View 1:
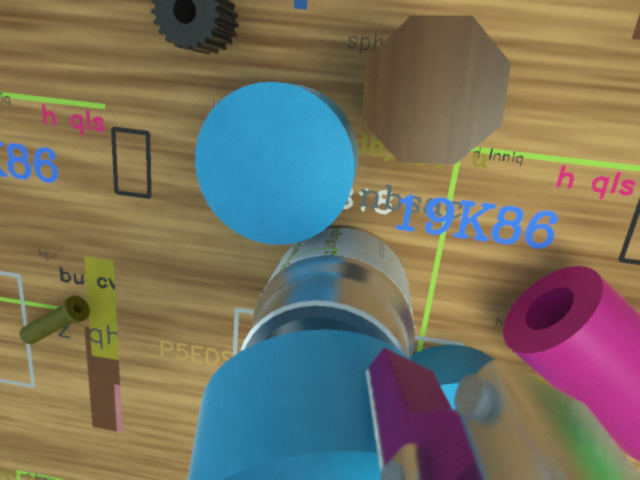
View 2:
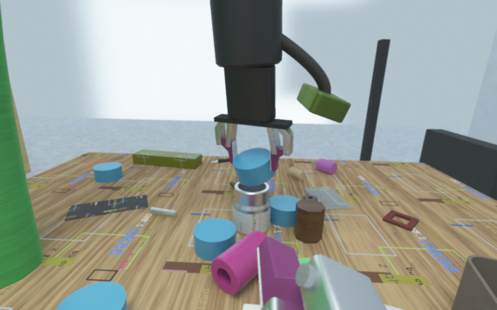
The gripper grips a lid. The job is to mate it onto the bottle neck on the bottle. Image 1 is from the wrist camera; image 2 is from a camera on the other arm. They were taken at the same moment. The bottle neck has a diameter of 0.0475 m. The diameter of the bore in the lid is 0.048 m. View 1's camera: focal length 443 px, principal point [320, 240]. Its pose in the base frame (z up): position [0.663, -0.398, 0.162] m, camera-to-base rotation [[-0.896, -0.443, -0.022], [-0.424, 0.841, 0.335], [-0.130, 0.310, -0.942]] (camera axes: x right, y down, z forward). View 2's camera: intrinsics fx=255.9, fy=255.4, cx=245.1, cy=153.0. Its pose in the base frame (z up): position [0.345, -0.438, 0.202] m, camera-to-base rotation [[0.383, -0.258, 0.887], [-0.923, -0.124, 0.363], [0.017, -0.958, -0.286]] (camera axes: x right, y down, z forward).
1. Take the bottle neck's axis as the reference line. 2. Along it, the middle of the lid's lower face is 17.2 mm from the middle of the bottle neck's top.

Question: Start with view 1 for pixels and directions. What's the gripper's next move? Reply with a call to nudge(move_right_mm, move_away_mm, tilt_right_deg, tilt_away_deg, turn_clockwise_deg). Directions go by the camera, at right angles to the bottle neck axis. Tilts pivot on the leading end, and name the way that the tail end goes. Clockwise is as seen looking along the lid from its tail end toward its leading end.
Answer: nudge(0.3, 5.1, -14, -13, 0)
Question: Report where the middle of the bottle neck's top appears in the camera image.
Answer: [322, 382]
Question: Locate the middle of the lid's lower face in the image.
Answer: [315, 409]
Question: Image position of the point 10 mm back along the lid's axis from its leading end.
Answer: [318, 450]
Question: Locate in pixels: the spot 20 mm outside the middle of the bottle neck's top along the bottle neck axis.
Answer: [311, 436]
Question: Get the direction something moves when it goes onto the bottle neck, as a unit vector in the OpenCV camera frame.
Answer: [0.13, -0.31, 0.94]
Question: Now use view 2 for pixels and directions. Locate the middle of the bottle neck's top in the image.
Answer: [252, 186]
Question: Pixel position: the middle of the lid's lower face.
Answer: [256, 174]
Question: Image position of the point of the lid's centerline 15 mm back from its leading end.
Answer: [253, 164]
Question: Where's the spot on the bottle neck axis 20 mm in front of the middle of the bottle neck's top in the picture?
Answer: [252, 172]
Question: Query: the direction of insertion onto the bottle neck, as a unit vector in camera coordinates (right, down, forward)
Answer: [-0.02, 0.96, 0.29]
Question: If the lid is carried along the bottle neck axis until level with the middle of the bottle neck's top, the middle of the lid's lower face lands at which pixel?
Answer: [255, 186]
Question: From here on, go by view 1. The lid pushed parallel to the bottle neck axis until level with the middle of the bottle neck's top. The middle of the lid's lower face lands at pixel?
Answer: [324, 366]
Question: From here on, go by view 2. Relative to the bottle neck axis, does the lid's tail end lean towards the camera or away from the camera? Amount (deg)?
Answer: 13° towards
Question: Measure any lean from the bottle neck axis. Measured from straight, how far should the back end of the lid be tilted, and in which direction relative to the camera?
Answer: 13°, away from the camera
